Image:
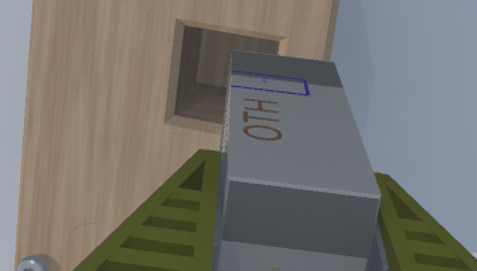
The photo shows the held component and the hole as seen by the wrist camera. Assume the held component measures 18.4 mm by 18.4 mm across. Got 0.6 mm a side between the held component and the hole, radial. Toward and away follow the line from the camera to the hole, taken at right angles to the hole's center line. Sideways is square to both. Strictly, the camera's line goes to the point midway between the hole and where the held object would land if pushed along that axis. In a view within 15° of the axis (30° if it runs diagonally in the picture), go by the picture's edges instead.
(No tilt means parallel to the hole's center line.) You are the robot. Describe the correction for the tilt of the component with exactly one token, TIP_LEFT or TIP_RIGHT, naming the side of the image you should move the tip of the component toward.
TIP_RIGHT
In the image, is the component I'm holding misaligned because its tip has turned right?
No
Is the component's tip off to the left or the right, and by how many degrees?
The left, 10°
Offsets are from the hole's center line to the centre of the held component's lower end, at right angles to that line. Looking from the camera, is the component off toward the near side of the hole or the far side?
Near side
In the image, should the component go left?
Yes
